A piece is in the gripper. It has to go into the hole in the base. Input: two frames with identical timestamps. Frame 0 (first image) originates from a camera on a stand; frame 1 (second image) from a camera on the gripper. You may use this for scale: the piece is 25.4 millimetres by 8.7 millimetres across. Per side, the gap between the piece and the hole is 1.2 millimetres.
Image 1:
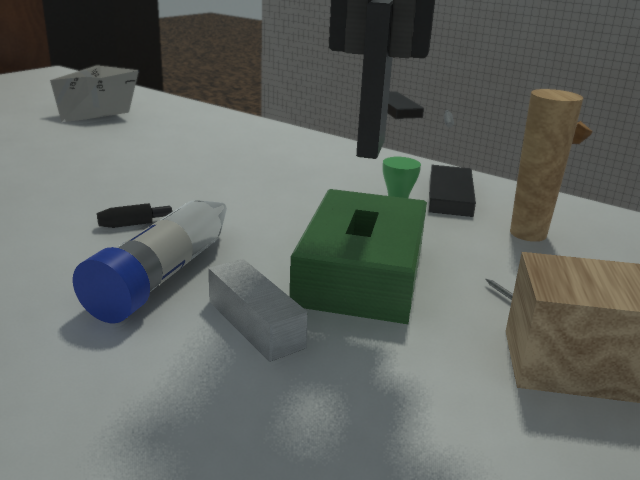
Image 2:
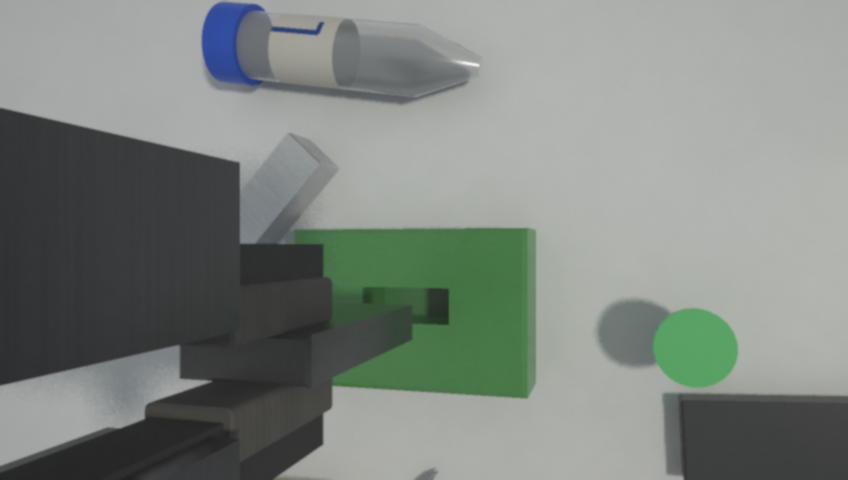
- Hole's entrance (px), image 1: (362, 222)
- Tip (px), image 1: (370, 149)
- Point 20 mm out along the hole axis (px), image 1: (366, 180)
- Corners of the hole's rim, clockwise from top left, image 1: (355, 209), (379, 212), (370, 237), (345, 233)
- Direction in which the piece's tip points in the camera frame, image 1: [-0.05, 0.90, 0.44]
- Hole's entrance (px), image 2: (404, 305)
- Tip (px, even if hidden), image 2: (365, 320)
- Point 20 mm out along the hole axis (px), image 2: (383, 311)
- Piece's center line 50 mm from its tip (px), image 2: (270, 349)
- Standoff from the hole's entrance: 34 mm
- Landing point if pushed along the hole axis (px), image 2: (405, 308)
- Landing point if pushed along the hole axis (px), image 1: (364, 222)
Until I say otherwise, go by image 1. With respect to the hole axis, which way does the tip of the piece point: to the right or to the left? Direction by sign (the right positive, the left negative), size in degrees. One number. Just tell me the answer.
0
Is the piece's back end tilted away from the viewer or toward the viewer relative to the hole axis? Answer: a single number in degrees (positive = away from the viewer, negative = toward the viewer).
0
